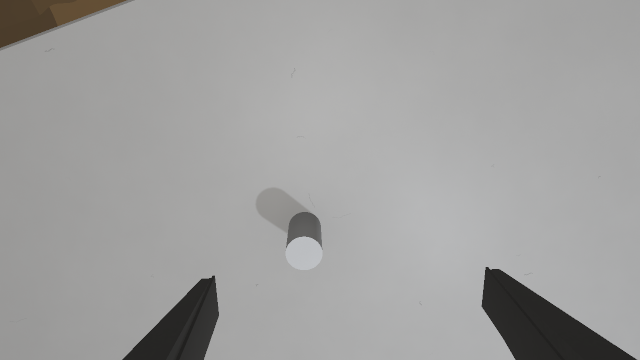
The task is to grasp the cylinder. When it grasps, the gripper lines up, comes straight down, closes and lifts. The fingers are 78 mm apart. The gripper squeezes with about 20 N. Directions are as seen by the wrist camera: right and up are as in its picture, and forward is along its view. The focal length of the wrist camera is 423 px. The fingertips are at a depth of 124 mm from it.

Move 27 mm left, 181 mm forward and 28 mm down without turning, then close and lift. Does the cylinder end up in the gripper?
No
